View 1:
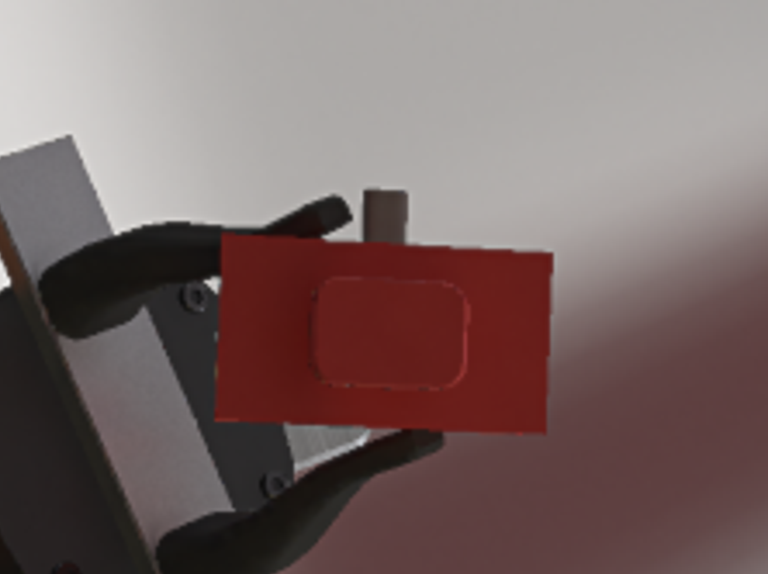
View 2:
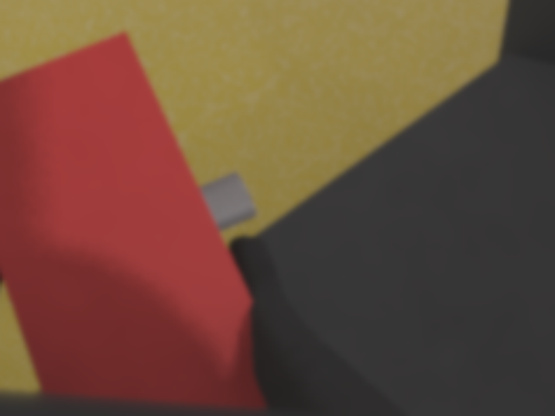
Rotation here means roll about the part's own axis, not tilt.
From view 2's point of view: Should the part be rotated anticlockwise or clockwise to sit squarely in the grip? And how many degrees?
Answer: 25 deg clockwise
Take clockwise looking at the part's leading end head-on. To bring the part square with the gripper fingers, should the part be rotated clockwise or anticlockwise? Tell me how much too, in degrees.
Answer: 25 deg anticlockwise
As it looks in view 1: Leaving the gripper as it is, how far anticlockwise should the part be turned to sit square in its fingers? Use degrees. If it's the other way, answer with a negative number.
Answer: 25
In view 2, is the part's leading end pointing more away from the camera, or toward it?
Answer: Away
